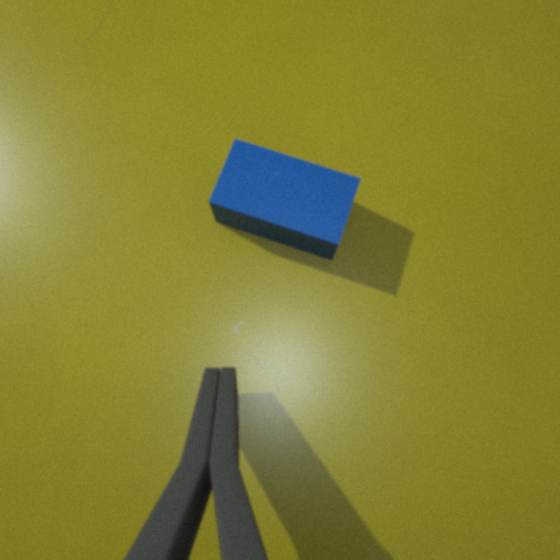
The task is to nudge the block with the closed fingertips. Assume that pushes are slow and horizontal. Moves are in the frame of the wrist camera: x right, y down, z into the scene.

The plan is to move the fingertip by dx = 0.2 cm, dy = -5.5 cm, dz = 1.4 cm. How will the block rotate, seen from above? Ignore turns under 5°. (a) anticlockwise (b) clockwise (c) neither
b

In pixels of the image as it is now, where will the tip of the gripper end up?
(235, 193)

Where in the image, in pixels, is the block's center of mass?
(284, 201)

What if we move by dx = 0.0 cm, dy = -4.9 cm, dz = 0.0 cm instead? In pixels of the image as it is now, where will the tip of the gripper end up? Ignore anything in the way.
(221, 205)

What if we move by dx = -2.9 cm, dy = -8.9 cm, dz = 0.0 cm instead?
(117, 60)
